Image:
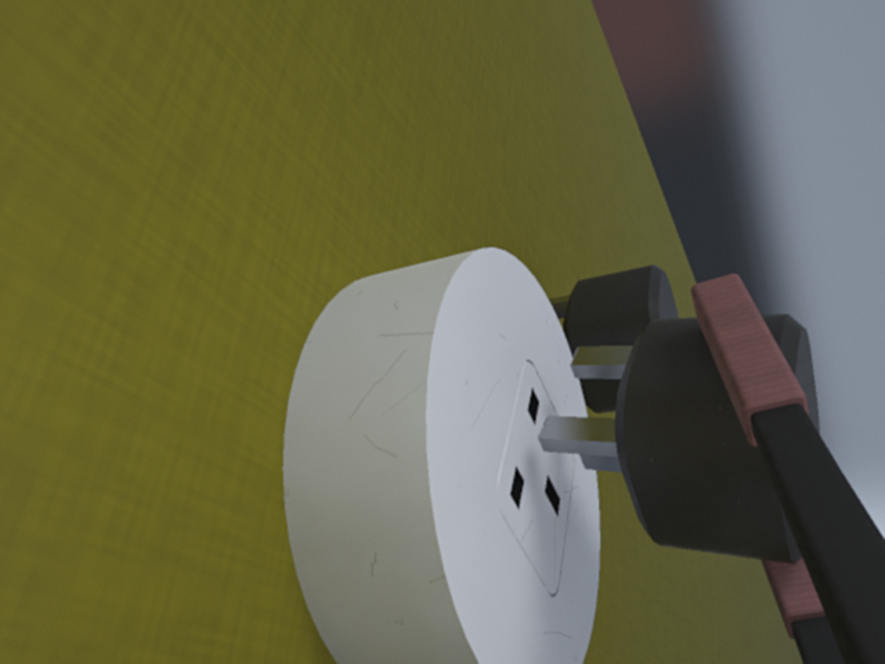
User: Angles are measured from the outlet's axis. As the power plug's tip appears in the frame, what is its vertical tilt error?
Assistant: Tip tilted up
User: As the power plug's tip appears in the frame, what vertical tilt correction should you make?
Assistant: Tip tilted down
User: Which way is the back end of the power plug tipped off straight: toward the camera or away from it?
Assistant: The back end is tipped toward the camera.
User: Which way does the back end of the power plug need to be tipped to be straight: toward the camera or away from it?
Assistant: The back end needs to be tipped away from the camera.
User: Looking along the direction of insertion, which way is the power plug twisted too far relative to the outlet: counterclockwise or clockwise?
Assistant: clockwise
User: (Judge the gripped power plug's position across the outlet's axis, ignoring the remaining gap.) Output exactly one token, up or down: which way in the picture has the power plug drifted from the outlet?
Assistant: up
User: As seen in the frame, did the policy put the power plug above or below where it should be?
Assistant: Above
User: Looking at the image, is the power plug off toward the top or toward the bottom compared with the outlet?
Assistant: It's off toward the top of the image.
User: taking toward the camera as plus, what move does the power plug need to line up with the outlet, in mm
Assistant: +8 mm
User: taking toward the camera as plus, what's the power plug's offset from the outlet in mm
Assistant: -8 mm
